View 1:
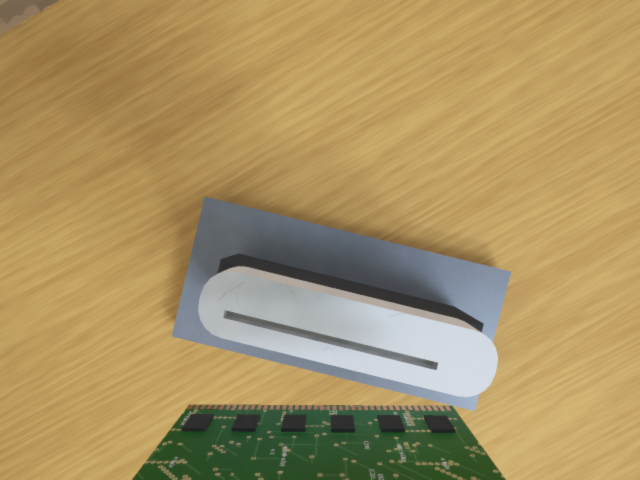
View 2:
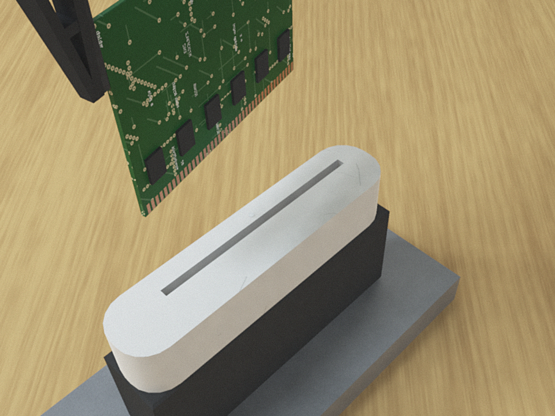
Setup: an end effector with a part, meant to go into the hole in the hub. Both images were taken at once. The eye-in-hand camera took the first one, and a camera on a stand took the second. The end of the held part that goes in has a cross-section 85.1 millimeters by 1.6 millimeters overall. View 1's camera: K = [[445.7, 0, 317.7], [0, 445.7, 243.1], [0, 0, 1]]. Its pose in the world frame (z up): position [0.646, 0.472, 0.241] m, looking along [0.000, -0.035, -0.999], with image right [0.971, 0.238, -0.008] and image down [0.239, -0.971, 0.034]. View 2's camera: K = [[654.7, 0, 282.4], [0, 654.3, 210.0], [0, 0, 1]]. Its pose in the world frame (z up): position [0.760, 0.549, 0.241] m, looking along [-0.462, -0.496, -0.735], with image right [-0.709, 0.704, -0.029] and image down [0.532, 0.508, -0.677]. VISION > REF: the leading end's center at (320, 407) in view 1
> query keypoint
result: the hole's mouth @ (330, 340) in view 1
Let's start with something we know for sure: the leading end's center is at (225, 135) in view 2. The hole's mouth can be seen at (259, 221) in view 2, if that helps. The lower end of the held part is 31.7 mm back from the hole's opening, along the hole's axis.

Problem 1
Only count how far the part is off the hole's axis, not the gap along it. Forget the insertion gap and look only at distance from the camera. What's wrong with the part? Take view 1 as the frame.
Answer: Too far from the camera.

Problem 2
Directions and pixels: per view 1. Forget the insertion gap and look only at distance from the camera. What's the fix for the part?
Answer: Move it toward the camera.

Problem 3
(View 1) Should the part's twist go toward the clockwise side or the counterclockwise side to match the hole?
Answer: clockwise

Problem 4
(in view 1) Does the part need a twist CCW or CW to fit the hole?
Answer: It needs a 14° twist CW.
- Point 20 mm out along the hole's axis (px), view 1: (331, 354)
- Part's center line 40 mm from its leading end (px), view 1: (318, 475)
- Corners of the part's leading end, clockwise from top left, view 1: (195, 404), (445, 405), (445, 410), (195, 409)
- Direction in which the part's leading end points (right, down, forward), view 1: [0.01, -0.03, 1.00]
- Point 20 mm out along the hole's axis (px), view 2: (256, 181)
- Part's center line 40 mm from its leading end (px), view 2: (213, 28)
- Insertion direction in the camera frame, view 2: [0.03, 0.68, 0.74]
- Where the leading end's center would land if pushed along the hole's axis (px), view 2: (233, 200)
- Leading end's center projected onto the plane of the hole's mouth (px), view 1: (320, 375)
